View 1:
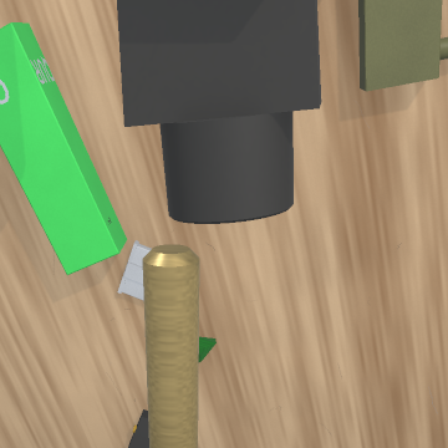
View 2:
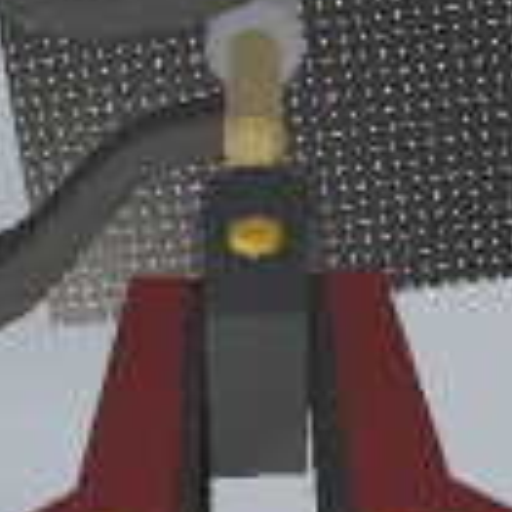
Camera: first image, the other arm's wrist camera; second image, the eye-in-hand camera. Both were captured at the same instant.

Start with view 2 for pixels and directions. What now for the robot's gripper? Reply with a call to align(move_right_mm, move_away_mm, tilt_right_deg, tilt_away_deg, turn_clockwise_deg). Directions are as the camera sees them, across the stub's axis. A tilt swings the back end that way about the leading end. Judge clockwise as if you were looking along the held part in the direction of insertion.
align(-0.5, -7.4, 0, 5, 0)
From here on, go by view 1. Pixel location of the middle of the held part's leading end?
(230, 210)
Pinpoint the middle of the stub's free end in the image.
(170, 249)
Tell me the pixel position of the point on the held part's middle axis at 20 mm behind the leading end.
(220, 13)
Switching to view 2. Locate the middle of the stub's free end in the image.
(254, 148)
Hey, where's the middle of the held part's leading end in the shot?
(258, 222)
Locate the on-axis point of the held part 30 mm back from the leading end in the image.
(258, 354)
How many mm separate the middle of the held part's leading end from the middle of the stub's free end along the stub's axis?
5 mm
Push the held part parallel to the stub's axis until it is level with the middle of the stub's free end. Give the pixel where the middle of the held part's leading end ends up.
(258, 202)
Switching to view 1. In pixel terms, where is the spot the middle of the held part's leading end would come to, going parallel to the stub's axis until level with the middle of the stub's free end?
(229, 250)
